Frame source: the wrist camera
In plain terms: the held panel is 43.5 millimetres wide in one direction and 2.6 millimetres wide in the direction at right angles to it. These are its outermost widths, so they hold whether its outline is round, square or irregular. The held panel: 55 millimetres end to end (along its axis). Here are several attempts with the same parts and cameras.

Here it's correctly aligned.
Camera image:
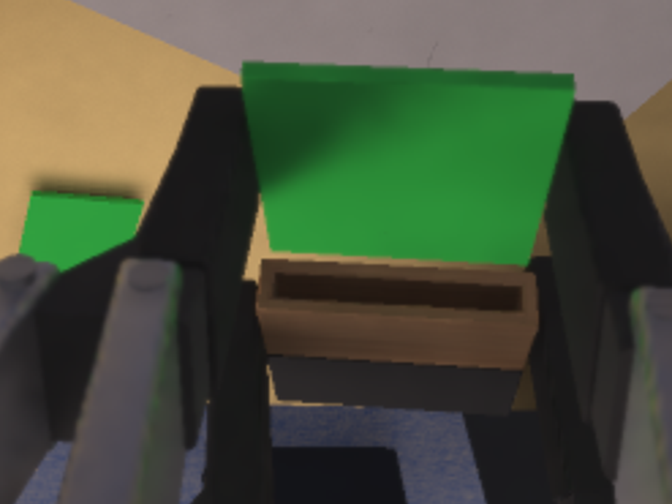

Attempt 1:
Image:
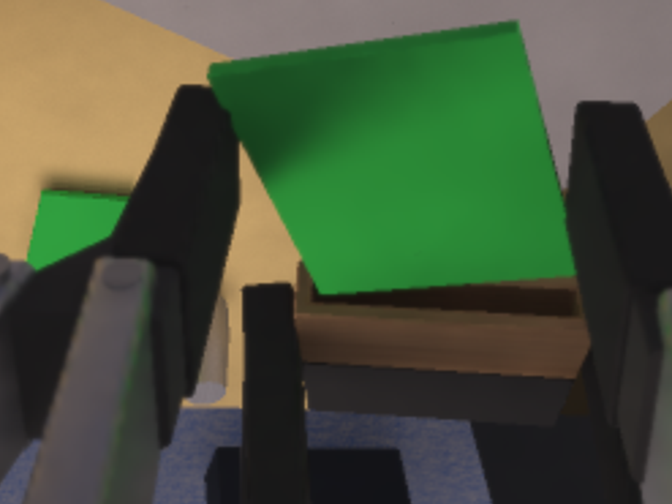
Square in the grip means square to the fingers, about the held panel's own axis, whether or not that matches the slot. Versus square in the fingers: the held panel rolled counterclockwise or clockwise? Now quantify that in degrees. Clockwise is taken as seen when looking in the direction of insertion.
Clockwise, 1°
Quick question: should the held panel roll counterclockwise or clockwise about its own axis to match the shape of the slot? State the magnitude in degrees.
0°
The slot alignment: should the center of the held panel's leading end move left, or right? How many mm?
Left, 0.3 mm
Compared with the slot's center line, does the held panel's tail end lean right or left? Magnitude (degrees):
Left, 17°
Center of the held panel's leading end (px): (447, 278)
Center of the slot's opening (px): (443, 294)
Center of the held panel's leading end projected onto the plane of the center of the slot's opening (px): (444, 296)

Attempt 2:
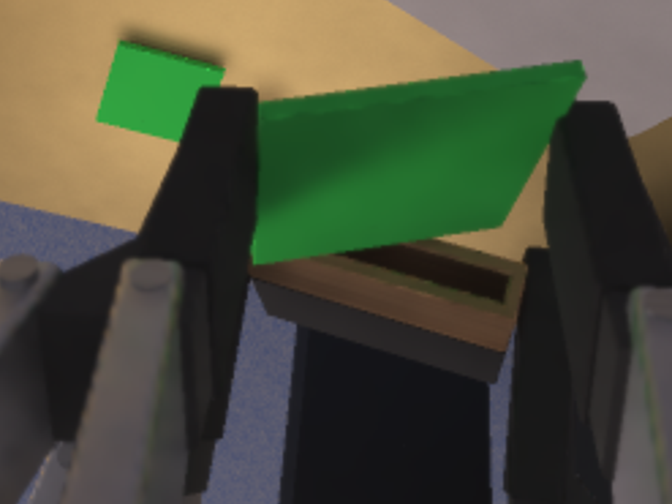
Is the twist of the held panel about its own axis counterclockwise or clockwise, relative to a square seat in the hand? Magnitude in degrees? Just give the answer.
Counterclockwise, 14°
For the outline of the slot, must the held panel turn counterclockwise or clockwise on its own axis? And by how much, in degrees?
Clockwise, 28°
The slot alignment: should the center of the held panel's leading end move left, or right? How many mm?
Left, 0.4 mm
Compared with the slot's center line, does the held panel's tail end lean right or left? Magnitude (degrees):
Right, 8°
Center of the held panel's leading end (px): (377, 239)
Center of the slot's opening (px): (376, 250)
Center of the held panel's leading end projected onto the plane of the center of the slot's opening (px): (378, 245)
